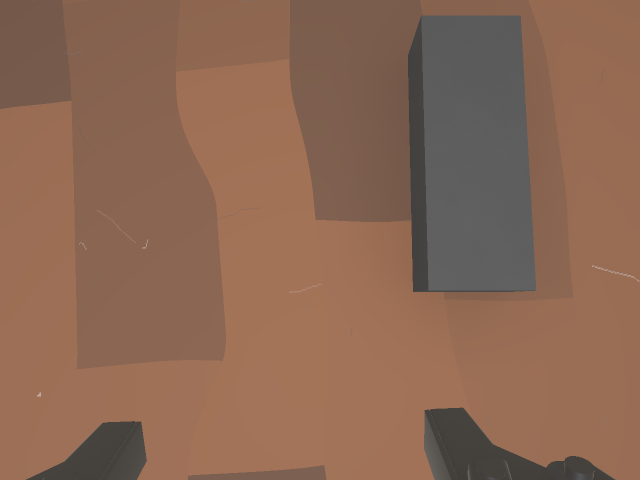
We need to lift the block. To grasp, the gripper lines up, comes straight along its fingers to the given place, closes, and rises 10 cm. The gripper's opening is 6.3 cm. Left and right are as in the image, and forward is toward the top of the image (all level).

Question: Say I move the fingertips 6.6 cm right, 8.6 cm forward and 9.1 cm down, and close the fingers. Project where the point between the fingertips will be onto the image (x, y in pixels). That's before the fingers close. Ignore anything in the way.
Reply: (453, 172)

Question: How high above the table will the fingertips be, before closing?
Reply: 1.4 cm

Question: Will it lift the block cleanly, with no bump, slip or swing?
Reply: Yes
